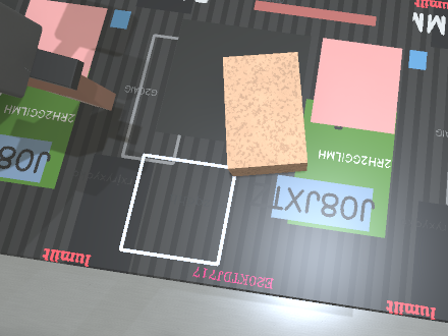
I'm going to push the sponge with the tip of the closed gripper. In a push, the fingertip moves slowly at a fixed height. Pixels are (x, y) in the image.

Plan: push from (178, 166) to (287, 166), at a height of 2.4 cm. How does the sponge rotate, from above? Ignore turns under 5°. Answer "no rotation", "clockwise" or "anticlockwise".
anticlockwise
